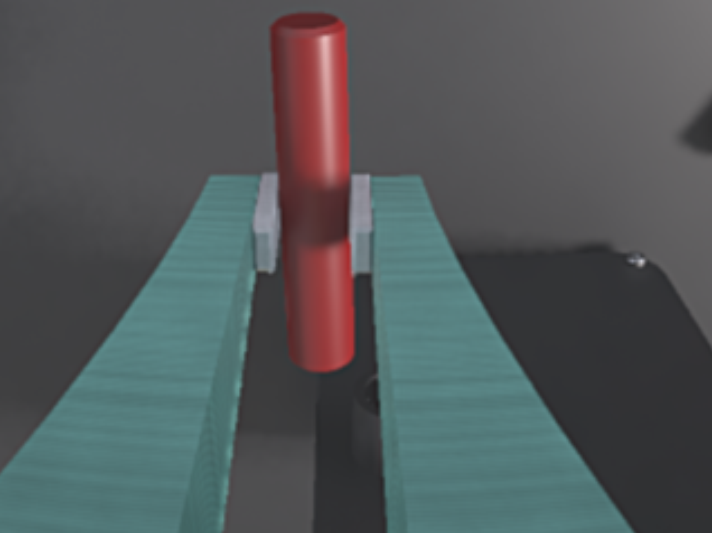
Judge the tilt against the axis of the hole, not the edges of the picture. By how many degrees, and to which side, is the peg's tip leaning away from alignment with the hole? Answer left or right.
1.7 degrees, right
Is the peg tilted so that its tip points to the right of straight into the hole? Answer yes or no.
yes
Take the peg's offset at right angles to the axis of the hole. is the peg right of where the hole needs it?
no
